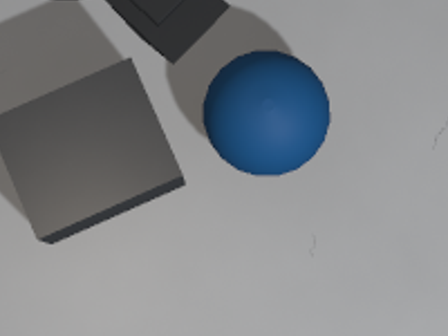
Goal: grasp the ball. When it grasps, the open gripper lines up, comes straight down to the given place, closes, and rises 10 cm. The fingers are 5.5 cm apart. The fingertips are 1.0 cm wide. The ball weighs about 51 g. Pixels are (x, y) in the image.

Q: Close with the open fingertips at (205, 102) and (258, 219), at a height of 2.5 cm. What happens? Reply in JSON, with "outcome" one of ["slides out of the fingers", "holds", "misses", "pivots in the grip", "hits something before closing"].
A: {"outcome": "hits something before closing"}
